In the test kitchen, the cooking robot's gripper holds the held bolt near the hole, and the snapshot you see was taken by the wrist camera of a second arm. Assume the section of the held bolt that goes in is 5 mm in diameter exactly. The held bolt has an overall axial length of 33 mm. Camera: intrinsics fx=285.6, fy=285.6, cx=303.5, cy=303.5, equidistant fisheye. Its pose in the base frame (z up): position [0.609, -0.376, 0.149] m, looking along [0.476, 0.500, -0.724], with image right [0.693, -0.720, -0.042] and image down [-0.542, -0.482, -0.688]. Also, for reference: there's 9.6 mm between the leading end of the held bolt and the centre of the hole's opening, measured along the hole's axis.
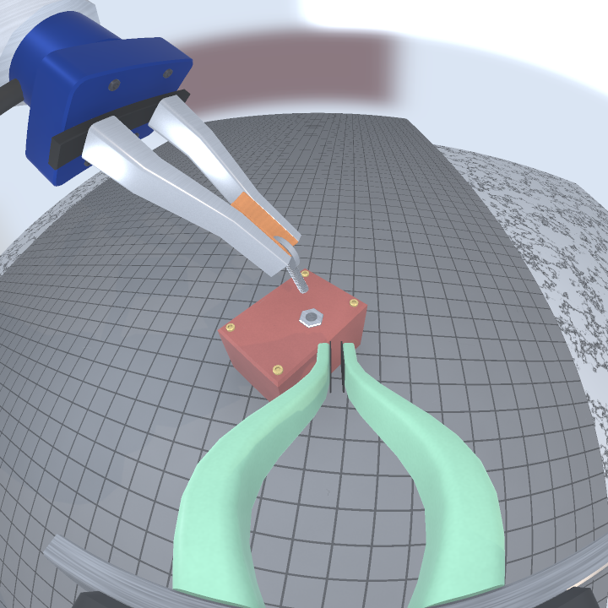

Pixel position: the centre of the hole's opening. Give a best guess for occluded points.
x=311, y=316
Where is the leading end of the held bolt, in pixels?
x=304, y=290
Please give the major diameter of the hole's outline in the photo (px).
12 px
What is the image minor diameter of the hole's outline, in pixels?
9 px
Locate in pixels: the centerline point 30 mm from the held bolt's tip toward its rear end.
x=278, y=243
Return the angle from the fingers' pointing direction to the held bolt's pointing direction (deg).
23°
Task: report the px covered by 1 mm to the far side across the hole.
1.5
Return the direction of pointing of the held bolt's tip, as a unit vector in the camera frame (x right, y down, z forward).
[0.39, 0.68, 0.62]
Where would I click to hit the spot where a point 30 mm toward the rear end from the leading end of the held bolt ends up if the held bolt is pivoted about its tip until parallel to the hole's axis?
x=301, y=240
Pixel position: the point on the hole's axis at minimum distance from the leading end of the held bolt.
x=310, y=303
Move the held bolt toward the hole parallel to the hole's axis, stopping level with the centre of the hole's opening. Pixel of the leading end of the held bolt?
x=305, y=303
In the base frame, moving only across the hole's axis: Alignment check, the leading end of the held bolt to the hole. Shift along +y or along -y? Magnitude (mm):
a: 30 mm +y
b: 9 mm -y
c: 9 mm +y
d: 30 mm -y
b
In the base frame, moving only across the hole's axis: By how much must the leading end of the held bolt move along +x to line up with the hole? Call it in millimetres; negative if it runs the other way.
-5
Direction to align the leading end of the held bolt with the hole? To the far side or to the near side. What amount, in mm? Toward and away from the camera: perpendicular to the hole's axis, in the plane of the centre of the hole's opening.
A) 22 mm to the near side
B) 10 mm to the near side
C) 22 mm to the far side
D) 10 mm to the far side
B
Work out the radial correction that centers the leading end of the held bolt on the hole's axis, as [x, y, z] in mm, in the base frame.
[-4.8, -9.0, 0.0]
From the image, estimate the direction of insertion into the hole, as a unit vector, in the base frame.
[0.00, 0.00, -1.00]
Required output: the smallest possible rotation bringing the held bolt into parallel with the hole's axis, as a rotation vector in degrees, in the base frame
[17, 12, 0]
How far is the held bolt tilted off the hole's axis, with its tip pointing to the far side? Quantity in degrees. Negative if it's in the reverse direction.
-4
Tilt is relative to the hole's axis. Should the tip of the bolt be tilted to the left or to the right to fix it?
The tip should be tilted to the left.
